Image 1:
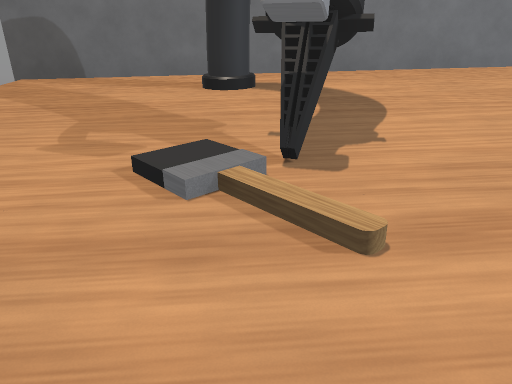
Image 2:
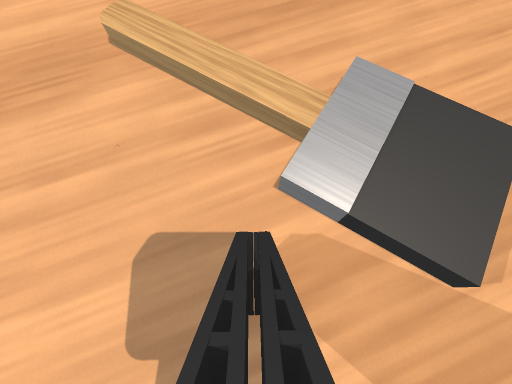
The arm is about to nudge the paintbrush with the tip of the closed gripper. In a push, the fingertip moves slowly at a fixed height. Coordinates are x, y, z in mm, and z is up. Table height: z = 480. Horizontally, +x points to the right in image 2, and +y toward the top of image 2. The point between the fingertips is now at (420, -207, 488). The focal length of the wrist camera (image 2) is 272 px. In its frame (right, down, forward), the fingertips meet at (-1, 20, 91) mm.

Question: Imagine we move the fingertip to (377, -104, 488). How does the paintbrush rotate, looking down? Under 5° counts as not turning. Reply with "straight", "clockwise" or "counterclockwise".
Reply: clockwise

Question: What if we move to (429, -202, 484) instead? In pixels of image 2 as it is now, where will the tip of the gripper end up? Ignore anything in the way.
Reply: (276, 240)
